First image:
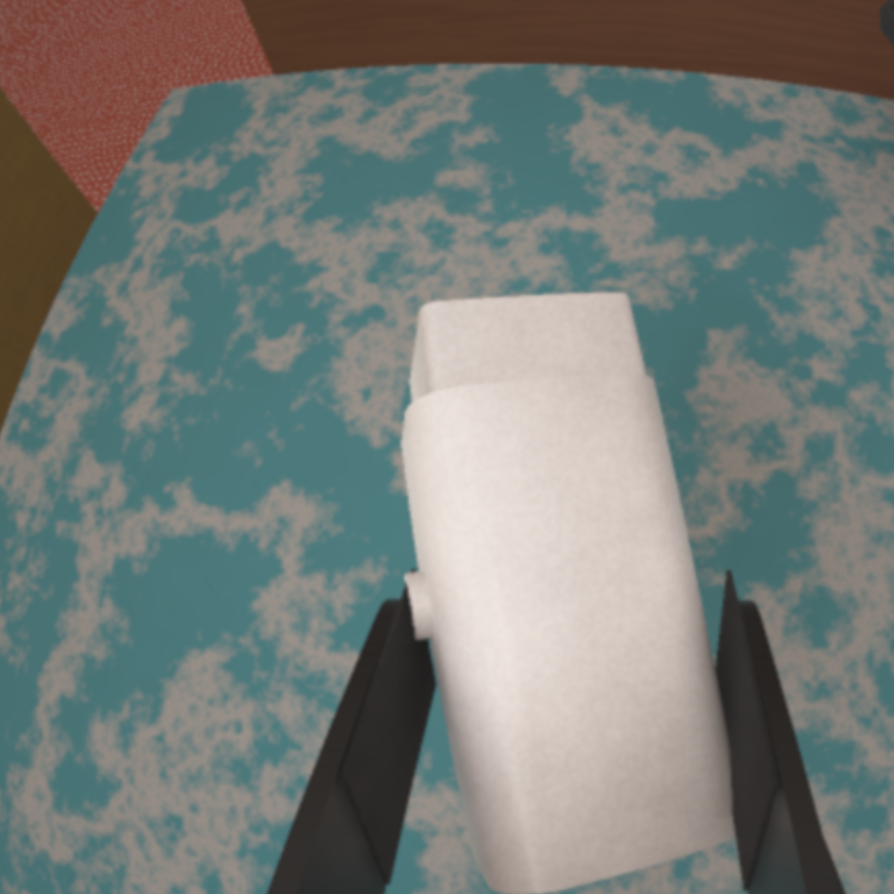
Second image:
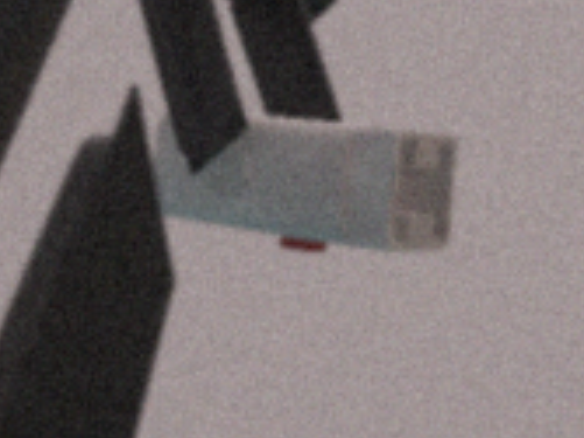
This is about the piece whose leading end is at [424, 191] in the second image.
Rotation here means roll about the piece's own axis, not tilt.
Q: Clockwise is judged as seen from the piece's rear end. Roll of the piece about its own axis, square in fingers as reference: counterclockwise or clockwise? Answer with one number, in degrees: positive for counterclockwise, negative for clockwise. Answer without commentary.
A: -17.2

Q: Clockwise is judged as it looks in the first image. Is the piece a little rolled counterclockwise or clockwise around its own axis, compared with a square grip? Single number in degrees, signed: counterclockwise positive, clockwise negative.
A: -17.2

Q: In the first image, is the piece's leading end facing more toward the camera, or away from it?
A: away

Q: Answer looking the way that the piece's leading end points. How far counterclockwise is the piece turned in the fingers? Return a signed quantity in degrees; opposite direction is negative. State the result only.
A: -17.2

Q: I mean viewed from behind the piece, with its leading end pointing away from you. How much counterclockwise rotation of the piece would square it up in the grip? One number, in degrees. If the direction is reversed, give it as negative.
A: 17.2
